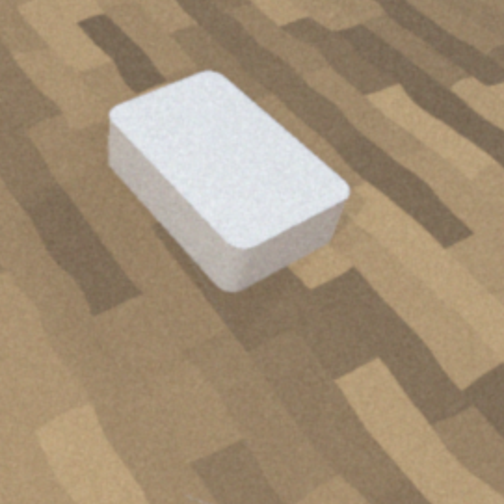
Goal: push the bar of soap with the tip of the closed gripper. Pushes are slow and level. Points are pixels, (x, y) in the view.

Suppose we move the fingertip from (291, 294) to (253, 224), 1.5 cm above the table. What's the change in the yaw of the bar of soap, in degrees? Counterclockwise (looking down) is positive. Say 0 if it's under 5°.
0
